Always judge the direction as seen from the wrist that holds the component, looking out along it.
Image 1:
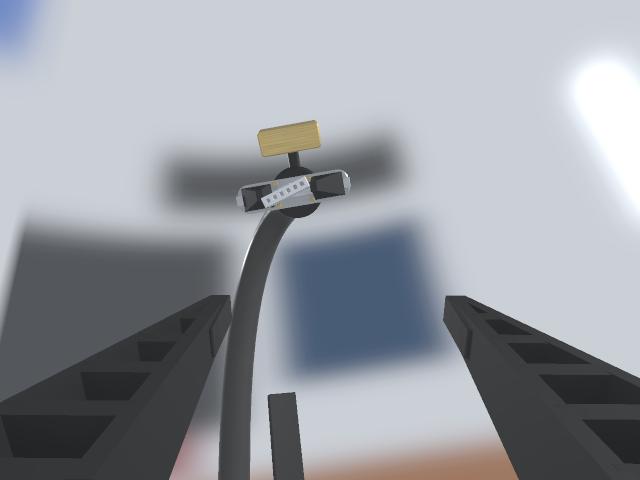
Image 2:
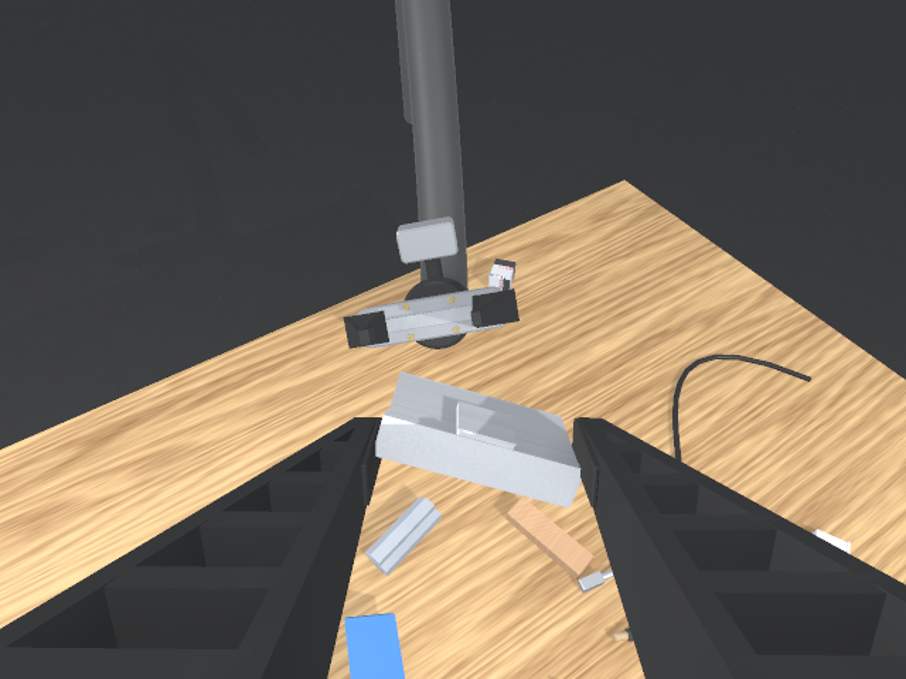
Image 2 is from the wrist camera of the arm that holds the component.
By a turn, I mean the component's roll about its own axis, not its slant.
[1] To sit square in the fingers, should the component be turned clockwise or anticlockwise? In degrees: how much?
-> anticlockwise, 17°
